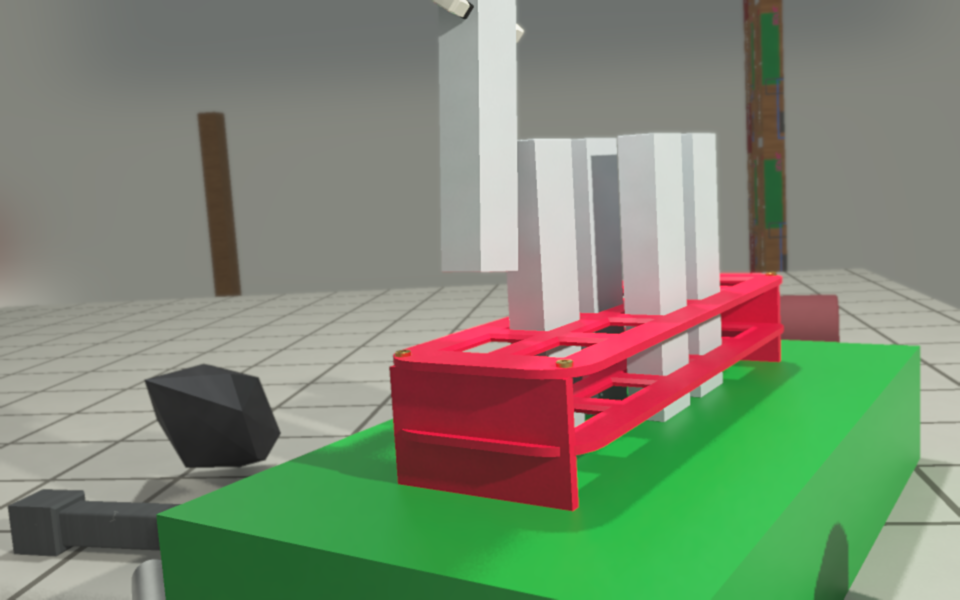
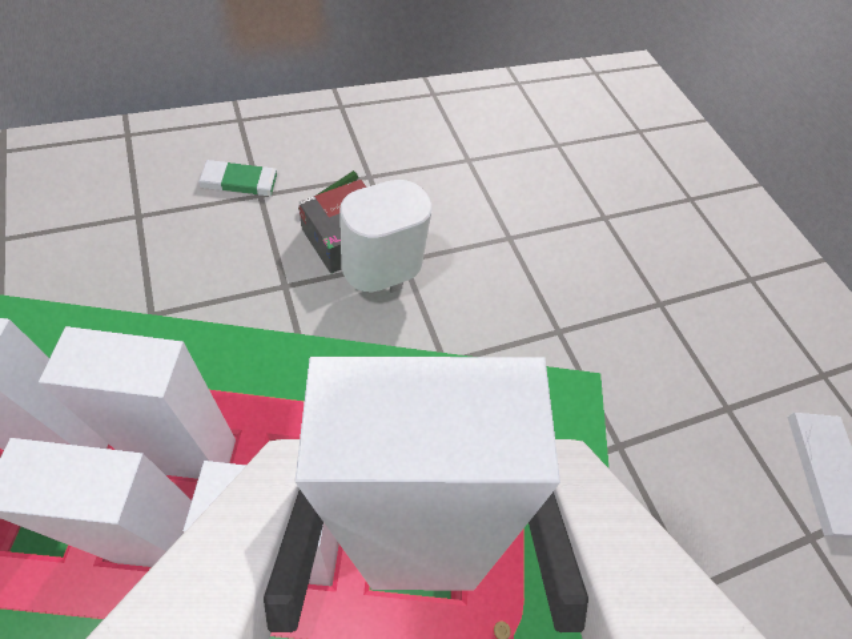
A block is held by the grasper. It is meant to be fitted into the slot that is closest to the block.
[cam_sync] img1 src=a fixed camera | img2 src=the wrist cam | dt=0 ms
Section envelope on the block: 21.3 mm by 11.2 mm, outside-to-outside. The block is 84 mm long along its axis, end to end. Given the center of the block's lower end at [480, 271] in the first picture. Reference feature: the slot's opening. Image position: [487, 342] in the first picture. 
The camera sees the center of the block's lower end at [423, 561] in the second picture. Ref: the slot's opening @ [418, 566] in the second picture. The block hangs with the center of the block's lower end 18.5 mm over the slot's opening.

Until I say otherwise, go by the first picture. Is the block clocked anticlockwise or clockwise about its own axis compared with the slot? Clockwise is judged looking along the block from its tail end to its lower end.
anticlockwise
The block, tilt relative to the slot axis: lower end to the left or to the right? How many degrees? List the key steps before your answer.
Lower end at [480, 271]
50 mm back along its center line: [478, 77]
If it were straight, that would be at [468, 74]
The difference has a component of 10.1 px to the right
At about 3.92 px/mm, that's 10.1 / 3.92 = 2.6 mm
Its tail end leans asin(2.6 / 50) = 3° that way, so its lower end points to the left
Final answer: 3 deg left
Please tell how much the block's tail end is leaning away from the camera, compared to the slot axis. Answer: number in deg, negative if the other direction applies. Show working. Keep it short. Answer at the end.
If it were straight, the block would be seen about 84° from end-on
It's seen about 89° from end-on
Its tail end leans 89 - 84 = 5° further from the camera, so its lower end points nearer to the camera
Final answer: +5
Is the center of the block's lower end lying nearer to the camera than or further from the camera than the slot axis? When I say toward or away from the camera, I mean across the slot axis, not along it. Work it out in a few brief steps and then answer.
Lower end at [480, 271], slot at [487, 342]
Gap along the axis ≈ 18.5 mm
Pushed straight in, it lands at [485, 341]
Its miss has a component of 0.9 px further from the camera
Scale that way ≈ 0.68 px/mm
Offset = 0.9 / 0.68 = 1.3 mm
Final answer: further
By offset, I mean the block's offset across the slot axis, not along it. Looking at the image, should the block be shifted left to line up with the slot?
No
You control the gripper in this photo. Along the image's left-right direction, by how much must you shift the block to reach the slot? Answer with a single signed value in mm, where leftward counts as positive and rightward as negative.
-0.7 mm
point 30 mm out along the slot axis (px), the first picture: [480, 227]
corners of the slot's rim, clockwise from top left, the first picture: [443, 349], [490, 334], [529, 335], [485, 352]
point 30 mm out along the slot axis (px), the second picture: [434, 546]
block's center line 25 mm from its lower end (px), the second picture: [423, 540]
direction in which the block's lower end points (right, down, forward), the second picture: [-0.01, 0.52, 0.85]
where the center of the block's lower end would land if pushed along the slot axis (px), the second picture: [414, 572]
